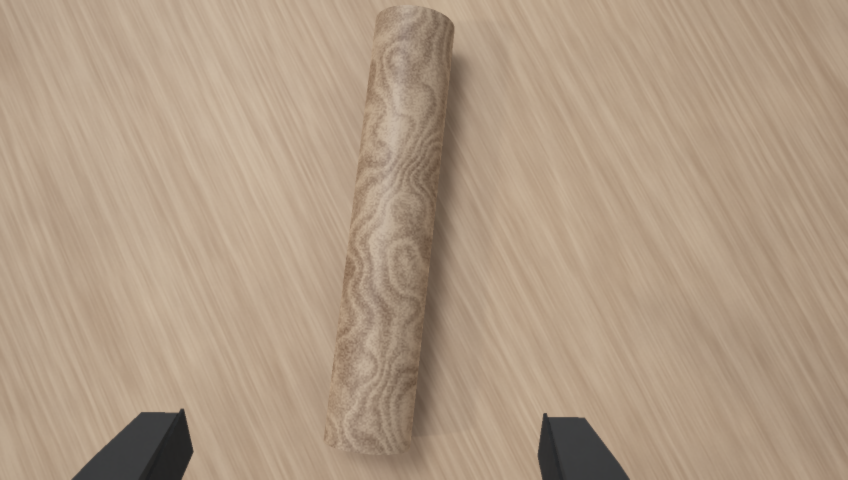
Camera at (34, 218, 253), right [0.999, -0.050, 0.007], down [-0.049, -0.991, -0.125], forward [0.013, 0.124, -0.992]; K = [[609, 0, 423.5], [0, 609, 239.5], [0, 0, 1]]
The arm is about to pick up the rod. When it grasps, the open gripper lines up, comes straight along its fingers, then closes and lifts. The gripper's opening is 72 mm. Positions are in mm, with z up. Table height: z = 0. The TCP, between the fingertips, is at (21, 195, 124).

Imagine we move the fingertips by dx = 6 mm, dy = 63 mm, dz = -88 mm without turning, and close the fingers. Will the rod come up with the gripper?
No

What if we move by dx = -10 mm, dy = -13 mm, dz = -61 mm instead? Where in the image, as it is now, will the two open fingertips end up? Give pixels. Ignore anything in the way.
(230, 440) and (469, 443)

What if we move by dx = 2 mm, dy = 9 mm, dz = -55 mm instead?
(265, 363) and (507, 366)

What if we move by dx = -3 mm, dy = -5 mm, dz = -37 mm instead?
(229, 425) and (502, 428)

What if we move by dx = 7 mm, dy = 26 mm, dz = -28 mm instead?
(257, 304) and (538, 307)

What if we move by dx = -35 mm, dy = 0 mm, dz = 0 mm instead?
(15, 439) and (368, 443)

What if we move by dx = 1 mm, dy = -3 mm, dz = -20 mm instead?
(223, 426) and (527, 430)
